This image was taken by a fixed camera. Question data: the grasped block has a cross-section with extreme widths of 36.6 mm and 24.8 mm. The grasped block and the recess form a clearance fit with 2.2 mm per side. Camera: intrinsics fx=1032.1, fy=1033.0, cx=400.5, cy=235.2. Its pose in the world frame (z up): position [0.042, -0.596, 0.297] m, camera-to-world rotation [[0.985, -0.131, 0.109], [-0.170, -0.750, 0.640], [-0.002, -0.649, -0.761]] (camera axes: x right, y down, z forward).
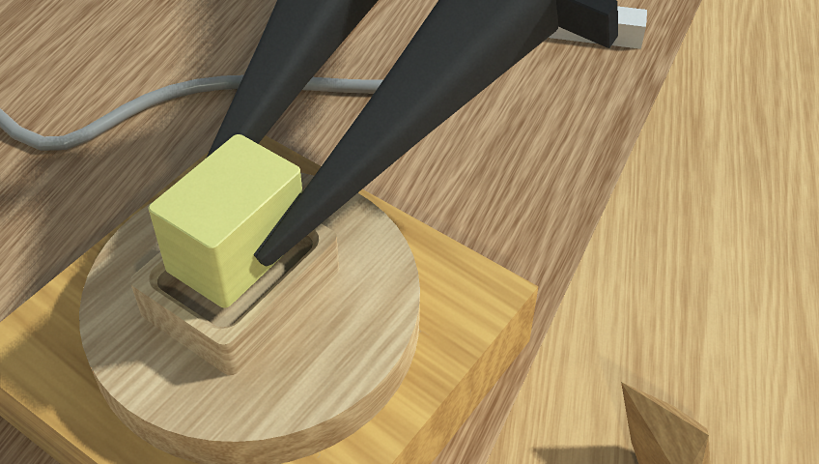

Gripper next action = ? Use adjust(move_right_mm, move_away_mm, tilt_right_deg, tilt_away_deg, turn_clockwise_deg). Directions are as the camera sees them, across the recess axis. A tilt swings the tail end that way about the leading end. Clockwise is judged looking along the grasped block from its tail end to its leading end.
adjust(-1.0, -0.8, 0, 0, 0)

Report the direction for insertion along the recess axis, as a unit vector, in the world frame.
[0.00, 0.00, -1.00]

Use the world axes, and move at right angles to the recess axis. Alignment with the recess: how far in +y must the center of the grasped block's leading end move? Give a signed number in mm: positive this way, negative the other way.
-1

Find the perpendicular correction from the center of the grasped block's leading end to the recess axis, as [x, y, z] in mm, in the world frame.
[-1.0, -0.9, 0.0]

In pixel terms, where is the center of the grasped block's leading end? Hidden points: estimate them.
[237, 250]

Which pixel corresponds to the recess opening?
[235, 257]

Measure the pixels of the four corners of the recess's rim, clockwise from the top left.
[149, 278], [245, 194], [318, 237], [224, 327]

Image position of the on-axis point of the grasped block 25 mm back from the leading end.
[226, 192]

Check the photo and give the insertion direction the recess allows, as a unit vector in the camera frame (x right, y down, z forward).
[0.00, 0.65, 0.76]

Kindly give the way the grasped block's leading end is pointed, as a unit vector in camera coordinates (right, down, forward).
[0.00, 0.65, 0.76]

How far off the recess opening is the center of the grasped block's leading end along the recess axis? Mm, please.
2 mm

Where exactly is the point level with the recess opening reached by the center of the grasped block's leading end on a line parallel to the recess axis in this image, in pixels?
[238, 255]

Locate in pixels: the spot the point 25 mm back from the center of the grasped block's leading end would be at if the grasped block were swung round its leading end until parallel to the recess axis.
[226, 192]

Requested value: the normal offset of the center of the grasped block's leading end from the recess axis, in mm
1 mm
